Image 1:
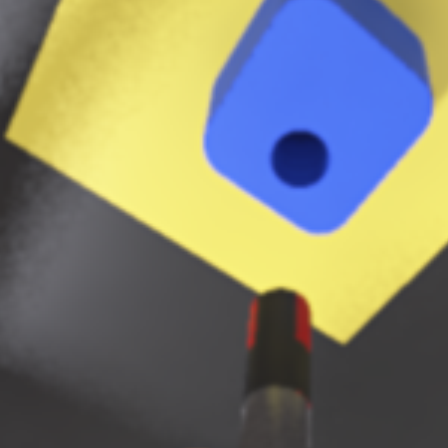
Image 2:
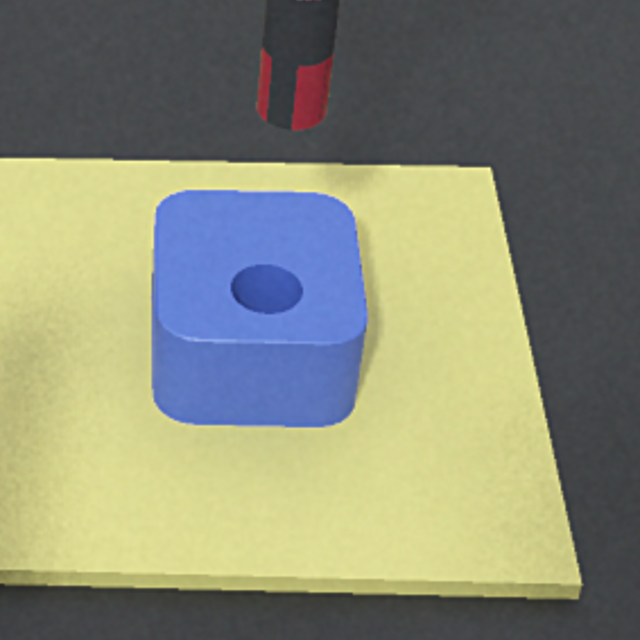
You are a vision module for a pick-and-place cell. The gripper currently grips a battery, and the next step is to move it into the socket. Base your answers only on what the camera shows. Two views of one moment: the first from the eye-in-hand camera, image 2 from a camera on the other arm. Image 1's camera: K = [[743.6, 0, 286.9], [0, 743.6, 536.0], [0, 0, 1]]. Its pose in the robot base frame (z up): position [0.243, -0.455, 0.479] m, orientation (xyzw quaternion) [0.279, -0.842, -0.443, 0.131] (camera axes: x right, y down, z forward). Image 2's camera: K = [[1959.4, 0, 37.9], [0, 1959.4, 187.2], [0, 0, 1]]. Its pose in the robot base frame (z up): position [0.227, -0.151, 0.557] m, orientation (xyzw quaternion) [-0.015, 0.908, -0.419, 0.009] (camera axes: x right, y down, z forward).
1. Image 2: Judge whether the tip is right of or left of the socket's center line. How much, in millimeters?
right, 1.1 mm
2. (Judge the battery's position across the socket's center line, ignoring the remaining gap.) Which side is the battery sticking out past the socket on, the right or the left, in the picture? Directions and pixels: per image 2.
right
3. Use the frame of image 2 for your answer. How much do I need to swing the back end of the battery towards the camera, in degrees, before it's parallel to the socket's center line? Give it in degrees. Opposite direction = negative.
0.0
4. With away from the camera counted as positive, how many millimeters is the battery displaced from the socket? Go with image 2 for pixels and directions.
-4.8 mm
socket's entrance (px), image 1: (300, 160)
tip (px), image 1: (281, 311)
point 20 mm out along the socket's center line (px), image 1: (298, 217)
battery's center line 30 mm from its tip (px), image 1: (275, 440)
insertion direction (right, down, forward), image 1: [0.03, -0.82, 0.57]
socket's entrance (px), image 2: (266, 288)
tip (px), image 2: (291, 110)
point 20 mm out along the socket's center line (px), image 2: (275, 197)
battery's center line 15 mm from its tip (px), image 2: (299, 29)
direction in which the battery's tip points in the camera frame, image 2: [0.00, 0.76, 0.65]
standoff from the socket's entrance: 41.7 mm
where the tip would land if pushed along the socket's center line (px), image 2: (271, 309)
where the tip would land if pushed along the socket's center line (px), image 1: (287, 180)
